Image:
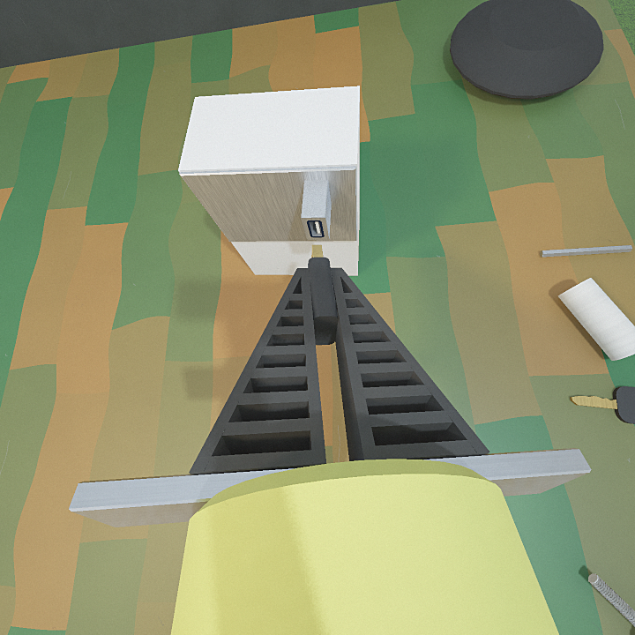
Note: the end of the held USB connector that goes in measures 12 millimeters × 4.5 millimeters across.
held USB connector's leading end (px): x=316, y=255
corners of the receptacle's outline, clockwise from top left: x=308, y=221, x=319, y=221, x=322, y=236, x=312, y=236
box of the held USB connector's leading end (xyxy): [311, 244, 321, 265]
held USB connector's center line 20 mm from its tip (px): x=319, y=284
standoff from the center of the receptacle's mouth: 11.6 mm
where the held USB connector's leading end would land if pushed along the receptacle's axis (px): x=317, y=233
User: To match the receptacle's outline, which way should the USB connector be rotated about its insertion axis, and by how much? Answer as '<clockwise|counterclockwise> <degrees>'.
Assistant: counterclockwise 9
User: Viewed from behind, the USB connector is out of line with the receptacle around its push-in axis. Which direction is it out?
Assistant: Clockwise
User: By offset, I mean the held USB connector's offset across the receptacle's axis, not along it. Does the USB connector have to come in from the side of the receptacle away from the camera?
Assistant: Yes
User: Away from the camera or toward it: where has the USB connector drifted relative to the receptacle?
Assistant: Away from it
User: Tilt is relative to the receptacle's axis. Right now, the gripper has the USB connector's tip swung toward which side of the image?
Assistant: Left
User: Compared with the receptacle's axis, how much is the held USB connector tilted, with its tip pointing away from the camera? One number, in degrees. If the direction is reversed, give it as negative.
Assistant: +24
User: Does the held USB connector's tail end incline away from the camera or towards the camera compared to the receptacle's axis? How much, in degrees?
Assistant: 24° towards
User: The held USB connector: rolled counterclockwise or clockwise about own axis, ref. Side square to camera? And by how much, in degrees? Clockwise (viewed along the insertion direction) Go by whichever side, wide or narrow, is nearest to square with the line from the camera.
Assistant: 7° clockwise
